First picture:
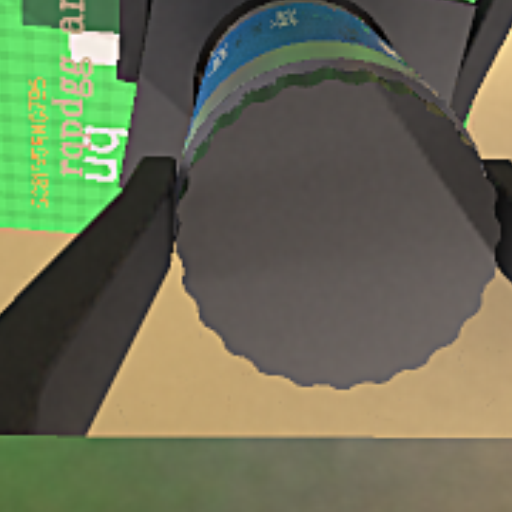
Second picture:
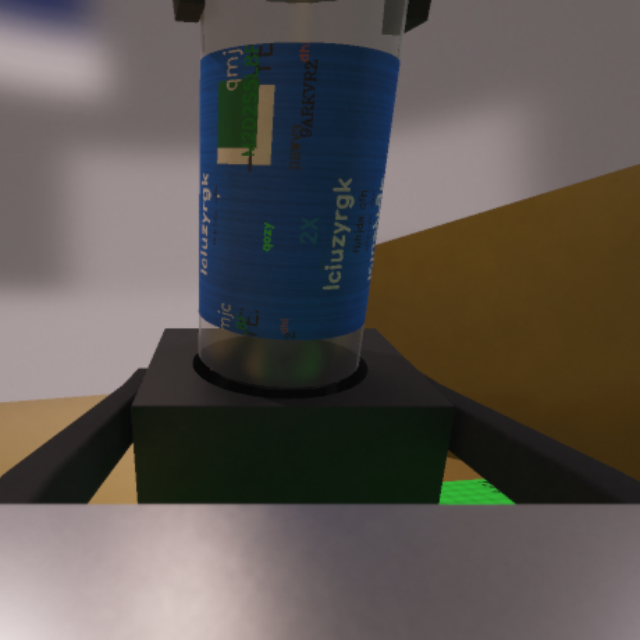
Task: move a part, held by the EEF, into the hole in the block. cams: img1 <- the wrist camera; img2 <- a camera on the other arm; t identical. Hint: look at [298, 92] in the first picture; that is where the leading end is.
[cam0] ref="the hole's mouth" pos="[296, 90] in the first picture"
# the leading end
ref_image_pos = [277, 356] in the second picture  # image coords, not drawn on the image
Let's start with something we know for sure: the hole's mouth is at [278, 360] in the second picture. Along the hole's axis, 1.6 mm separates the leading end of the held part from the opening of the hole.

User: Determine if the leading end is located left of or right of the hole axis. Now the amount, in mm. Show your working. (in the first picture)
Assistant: Leading end at [298, 92], hole at [296, 90]
Gap along the axis ≈ 1.6 mm
Pushed straight in, it lands at [298, 91]
Its miss has a component of 1.4 px right
Scale that way ≈ 3.22 px/mm
Offset = 1.4 / 3.22 = 0.4 mm
Final answer: right, 0.4 mm
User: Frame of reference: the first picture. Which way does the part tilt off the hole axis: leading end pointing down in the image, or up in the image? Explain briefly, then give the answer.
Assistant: Leading end at [298, 92]
50 mm back along its center line: [308, 130]
If it were straight, that would be at [312, 138]
The difference has a component of 7.9 px up in the image
At about 3.74 px/mm, that's 7.9 / 3.74 = 2.1 mm
Its tail end leans asin(2.1 / 50) = 2° that way, so its leading end points down in the image
Final answer: down
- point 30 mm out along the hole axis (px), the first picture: [304, 115]
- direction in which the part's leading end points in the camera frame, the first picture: [0.01, -0.18, 0.98]
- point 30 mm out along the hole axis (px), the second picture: [281, 282]
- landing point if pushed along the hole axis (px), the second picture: [277, 360]
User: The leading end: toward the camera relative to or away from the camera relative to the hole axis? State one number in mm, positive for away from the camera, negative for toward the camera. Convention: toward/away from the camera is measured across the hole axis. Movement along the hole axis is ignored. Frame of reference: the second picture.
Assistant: 0.1
